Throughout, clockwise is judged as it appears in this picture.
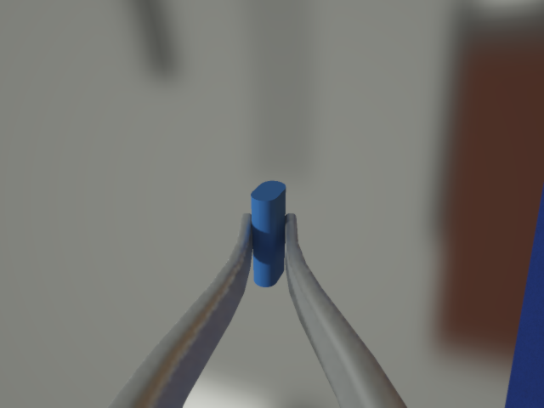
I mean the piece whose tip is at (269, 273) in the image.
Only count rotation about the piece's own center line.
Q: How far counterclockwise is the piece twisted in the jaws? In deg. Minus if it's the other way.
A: -23.0
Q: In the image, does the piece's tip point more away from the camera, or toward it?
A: Away
